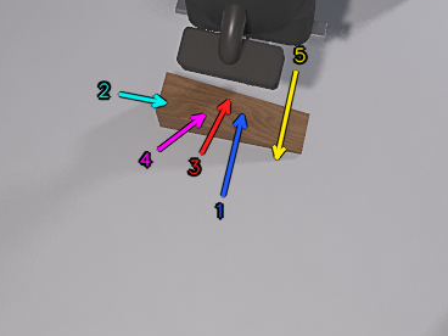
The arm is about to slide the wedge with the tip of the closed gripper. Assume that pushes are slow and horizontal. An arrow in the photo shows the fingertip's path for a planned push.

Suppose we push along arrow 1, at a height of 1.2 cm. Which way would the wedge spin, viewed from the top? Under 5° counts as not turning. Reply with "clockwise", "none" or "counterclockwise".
counterclockwise
